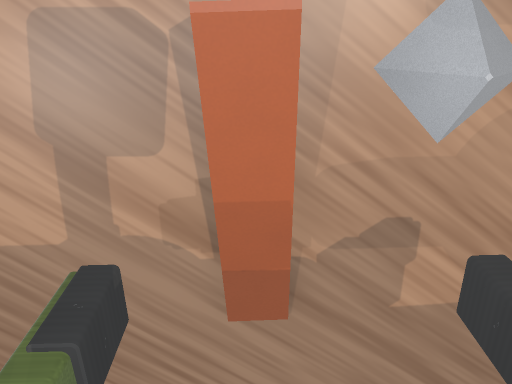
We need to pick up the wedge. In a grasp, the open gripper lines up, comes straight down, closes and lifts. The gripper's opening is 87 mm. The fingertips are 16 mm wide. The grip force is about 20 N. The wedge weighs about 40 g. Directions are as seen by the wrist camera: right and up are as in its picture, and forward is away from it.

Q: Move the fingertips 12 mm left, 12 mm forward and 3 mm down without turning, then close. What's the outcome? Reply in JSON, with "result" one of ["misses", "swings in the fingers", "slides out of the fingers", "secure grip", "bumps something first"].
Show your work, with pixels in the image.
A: Open fingertips: (94, 294) and (397, 286)
Their height above the table: 25 mm
Way in: clear.
Between the pads: nothing. They close 11 mm short of it.
Answer: {"result": "misses"}

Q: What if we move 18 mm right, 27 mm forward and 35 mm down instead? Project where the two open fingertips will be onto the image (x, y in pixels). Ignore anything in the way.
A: (205, 382) and (472, 374)

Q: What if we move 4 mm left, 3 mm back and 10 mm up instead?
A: (103, 258) and (449, 249)

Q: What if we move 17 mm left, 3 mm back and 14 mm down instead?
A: (53, 351) and (401, 342)

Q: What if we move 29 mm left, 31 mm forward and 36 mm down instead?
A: (67, 379) and (327, 372)
